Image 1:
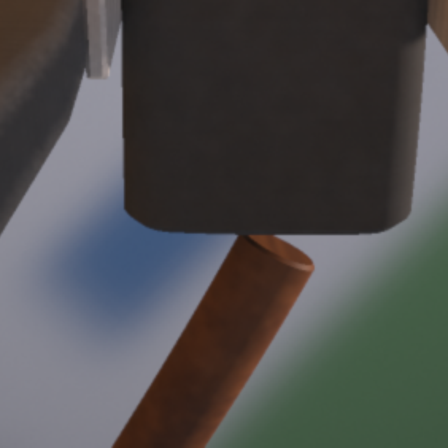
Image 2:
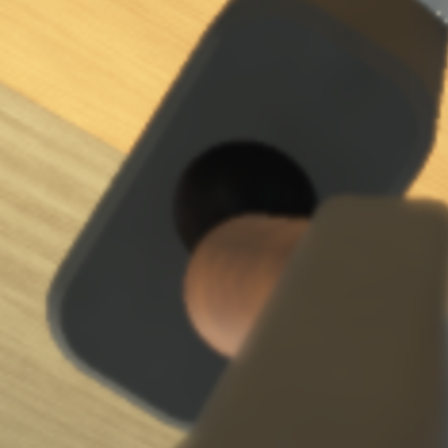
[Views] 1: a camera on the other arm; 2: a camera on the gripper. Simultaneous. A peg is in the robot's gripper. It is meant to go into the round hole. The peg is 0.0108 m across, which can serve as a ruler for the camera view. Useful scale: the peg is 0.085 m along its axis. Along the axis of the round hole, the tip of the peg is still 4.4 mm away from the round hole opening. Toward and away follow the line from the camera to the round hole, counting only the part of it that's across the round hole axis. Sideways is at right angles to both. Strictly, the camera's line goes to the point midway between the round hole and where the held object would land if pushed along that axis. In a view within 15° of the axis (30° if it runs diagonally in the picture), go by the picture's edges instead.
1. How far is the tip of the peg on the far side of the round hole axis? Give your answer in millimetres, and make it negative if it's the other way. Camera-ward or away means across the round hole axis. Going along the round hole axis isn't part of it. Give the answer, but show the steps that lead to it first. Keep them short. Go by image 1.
Image 1: tip at [279, 246], round hole at [254, 204]
Image 2: tip at [252, 287], round hole at [245, 211]
Let g be the gap along the axis, d the offset away from image 1's camera, and s the offset to the right in image 1
s ≈ 3.5 mm
In image 1 it looks 5.4 mm out along the axis: 0.89 g - 0.45 d + 0.01 s = 5.4
In image 2 it looks 2.8 mm across the axis (right is positive): -1.0 d - 0.1 s = 2.8
Solving: g = 4.4 mm, d = -3.2 mm
=> -3.2

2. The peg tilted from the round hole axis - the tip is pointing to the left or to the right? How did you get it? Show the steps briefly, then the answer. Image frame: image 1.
Tip at [279, 246]
30 mm back along its center line: [171, 425]
If it were straight, that would be at [268, 417]
The difference has a component of 93.8 px to the left
At about 7.26 px/mm, that's 93.8 / 7.26 = 12.9 mm
Its rear end leans asin(12.9 / 30) = 25° that way, so its tip points to the right
=> Right

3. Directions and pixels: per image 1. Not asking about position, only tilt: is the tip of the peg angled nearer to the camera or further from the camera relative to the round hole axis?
Further

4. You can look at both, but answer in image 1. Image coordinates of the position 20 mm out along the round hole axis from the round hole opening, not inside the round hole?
[249, 327]

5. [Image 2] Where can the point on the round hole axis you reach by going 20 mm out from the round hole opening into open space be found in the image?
[205, 299]

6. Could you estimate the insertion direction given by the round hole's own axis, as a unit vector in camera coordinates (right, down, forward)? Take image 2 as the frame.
[-0.01, -0.21, 0.98]

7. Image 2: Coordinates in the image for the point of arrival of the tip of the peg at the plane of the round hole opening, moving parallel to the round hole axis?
[260, 268]

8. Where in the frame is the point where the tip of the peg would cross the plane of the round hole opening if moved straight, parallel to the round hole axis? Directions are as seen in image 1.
[281, 216]

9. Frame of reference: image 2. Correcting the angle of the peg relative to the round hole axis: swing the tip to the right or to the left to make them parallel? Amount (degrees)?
17° right

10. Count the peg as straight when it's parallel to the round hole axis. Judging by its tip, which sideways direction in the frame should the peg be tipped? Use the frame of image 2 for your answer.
Right
